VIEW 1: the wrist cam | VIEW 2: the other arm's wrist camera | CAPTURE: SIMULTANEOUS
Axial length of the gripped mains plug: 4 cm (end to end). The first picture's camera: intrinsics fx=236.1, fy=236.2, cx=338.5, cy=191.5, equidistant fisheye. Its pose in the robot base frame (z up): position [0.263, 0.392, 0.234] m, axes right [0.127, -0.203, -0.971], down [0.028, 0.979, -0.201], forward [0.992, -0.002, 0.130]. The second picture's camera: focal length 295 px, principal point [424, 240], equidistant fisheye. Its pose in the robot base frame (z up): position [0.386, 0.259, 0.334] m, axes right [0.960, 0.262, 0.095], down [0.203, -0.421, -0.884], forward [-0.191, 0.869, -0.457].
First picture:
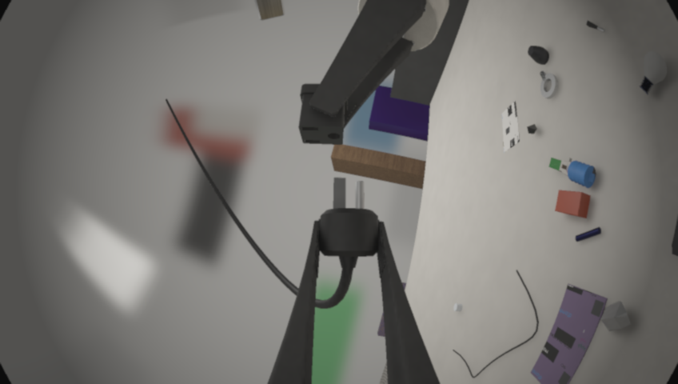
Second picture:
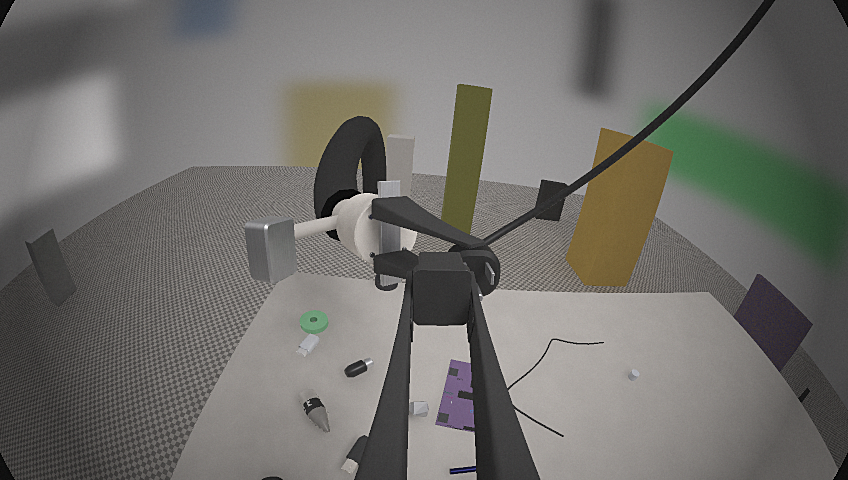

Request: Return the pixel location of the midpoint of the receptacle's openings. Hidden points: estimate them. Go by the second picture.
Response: [439, 273]
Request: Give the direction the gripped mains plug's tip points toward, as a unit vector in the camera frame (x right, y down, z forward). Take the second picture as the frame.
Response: [-0.01, 0.26, -0.97]
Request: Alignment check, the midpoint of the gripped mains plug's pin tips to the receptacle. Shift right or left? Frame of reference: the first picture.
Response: Left
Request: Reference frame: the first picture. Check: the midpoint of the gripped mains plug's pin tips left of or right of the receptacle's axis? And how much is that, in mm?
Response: Right, 15 mm
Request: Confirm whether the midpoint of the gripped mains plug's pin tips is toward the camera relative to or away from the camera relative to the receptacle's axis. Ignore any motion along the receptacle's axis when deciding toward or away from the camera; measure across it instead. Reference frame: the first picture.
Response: Away
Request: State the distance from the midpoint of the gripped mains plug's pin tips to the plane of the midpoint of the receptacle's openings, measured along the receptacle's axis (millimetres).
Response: 15 mm
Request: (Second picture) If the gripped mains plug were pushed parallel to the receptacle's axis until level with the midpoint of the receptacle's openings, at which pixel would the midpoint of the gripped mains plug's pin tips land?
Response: [485, 302]
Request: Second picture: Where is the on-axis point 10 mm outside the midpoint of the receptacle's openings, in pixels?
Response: [438, 265]
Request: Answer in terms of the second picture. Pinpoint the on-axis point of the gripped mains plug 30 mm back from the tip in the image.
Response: [471, 268]
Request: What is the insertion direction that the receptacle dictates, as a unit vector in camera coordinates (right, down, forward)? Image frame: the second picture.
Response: [-0.01, 0.29, -0.96]
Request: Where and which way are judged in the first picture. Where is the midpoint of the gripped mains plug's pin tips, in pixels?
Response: [349, 181]
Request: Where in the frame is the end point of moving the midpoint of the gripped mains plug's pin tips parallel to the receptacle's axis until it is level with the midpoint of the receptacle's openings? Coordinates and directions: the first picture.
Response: [349, 155]
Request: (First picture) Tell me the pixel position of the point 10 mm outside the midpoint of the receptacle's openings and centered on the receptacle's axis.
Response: [320, 154]
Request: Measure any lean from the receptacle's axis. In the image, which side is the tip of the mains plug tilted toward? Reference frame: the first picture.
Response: Left
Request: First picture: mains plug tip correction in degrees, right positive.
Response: 2
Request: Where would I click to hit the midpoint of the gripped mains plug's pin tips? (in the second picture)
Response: [479, 288]
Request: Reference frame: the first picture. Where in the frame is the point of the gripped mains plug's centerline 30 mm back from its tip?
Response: [348, 237]
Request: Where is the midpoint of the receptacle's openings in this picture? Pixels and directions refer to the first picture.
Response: [321, 135]
